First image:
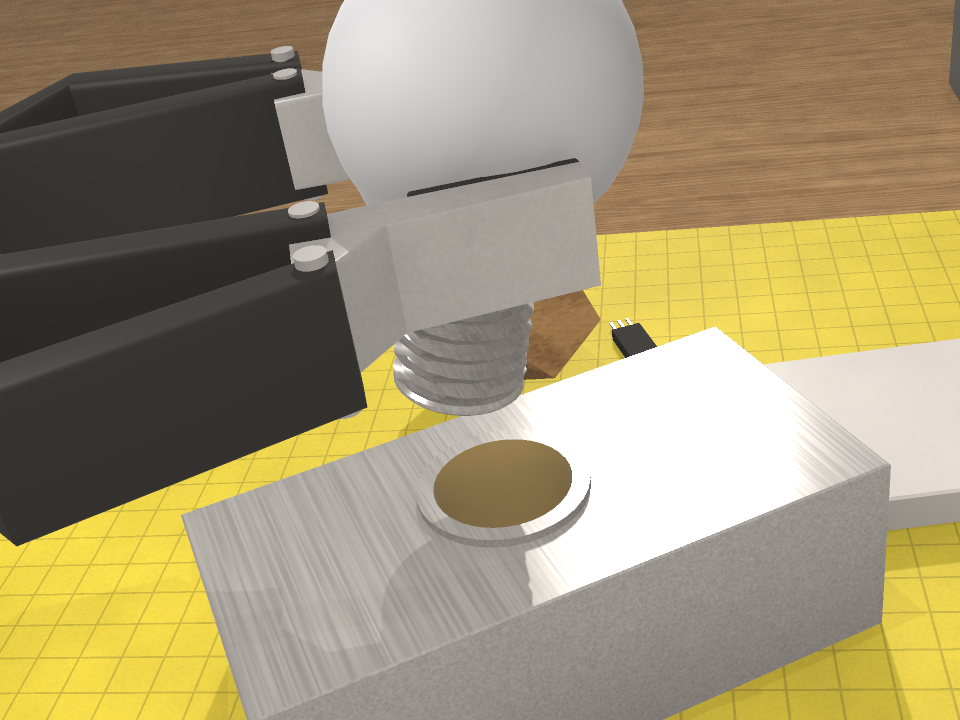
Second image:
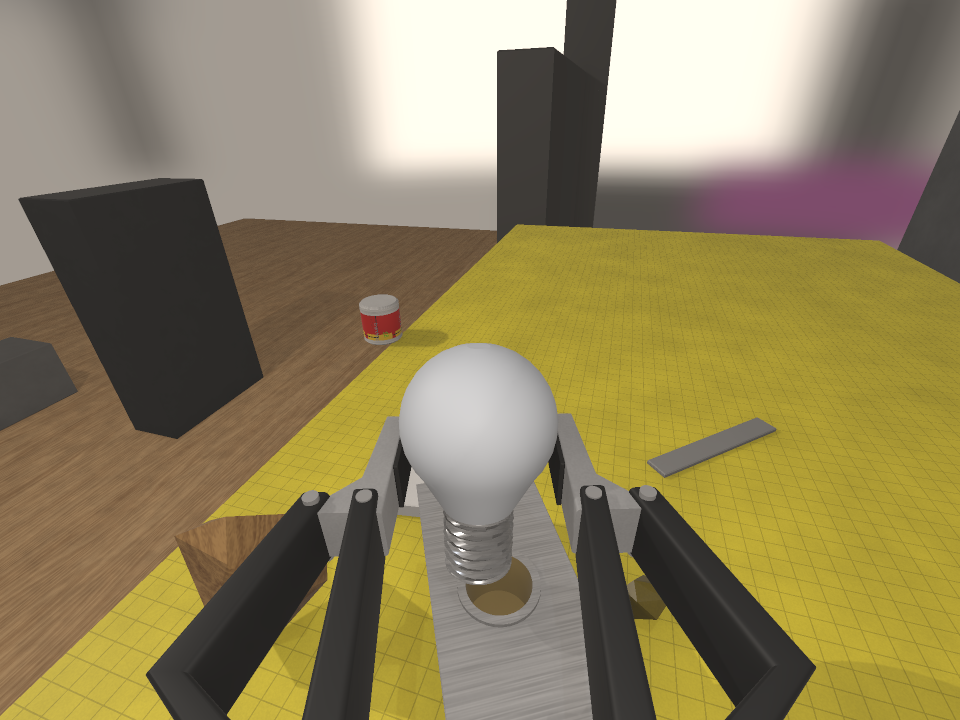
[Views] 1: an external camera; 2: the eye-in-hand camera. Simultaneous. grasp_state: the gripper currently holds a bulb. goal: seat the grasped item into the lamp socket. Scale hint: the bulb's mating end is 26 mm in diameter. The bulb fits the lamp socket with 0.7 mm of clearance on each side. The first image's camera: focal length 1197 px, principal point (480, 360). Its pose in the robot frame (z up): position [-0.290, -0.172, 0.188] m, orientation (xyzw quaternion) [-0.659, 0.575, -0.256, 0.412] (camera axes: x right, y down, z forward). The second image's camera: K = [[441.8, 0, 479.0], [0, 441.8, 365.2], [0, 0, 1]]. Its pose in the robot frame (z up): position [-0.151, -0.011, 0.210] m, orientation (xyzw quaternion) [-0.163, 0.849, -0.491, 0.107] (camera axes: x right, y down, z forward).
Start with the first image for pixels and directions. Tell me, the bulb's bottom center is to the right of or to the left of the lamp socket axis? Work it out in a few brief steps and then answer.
Bottom at (458, 381), lamp socket at (502, 481)
Gap along the axis ≈ 19.8 mm
Pushed straight in, it lands at (472, 463)
Its miss has a component of 26.3 px to the left
Scale that way ≈ 5.05 px/mm
Offset = 26.3 / 5.05 = 5.2 mm
=> left

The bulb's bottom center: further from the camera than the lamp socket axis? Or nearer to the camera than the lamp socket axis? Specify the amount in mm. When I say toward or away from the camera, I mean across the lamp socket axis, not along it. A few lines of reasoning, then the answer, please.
The first image: bottom at (458, 381), lamp socket at (502, 481)
The second image: bottom at (478, 561), lamp socket at (498, 582)
Let g be the gap along the axis, d the offset away from the first image's camera, and s the offset to the right in the first image
s ≈ -5.2 mm
In the first image it looks 20.2 mm out along the axis: 0.79 g + 0.61 d + 0.01 s = 20.2
In the second image it looks -7.7 mm across the axis (right is positive): -1.0 d + 0.05 s = -7.7
Solving: g = 19.9 mm, d = 7.4 mm
=> 7.4 mm further

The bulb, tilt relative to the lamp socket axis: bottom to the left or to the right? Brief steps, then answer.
Bottom at (458, 381)
50 mm back along its center line: (478, 134)
If it were straight, that would be at (415, 137)
The difference has a component of 63.1 px to the right
At about 5.88 px/mm, that's 63.1 / 5.88 = 10.7 mm
Its top leans asin(10.7 / 50) = 12° that way, so its bottom points to the left
=> left
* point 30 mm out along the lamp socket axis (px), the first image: (481, 352)
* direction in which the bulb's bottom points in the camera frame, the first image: [-0.08, 0.85, 0.52]
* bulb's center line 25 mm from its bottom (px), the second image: (478, 504)
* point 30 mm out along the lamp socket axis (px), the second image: (498, 532)
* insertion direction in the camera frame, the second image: [0.02, 0.87, 0.49]
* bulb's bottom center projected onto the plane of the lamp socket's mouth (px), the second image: (479, 593)

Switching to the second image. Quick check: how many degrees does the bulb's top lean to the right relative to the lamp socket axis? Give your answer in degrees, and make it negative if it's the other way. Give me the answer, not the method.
1
